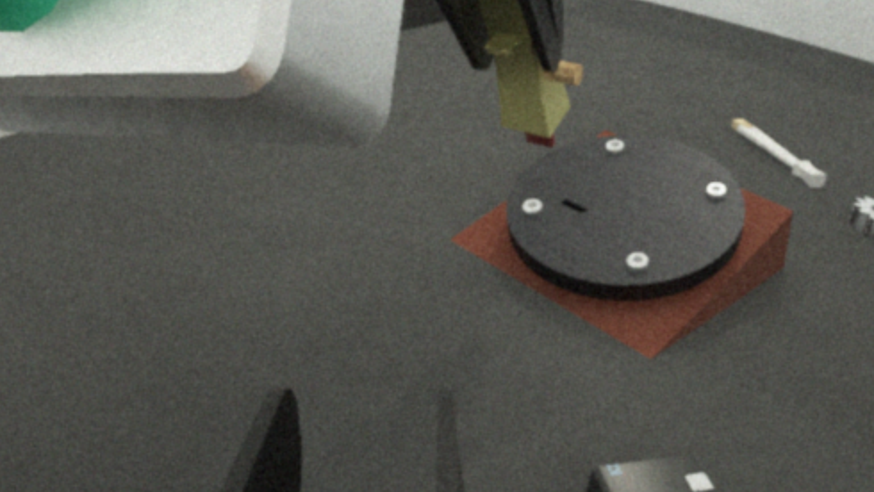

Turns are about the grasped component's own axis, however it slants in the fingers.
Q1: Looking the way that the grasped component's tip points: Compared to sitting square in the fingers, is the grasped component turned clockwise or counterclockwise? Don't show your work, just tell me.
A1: Clockwise

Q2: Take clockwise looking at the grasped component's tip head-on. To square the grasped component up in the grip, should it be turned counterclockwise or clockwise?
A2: Clockwise

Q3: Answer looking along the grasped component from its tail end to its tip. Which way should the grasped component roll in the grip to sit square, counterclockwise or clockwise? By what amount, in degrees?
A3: 15° counterclockwise
